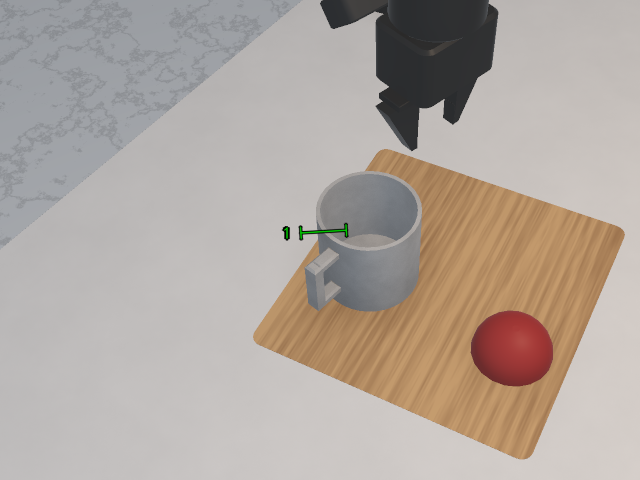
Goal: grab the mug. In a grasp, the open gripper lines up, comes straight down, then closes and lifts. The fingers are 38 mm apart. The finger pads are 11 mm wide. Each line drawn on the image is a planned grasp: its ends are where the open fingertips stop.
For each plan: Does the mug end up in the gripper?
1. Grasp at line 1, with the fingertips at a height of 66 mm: Yes.
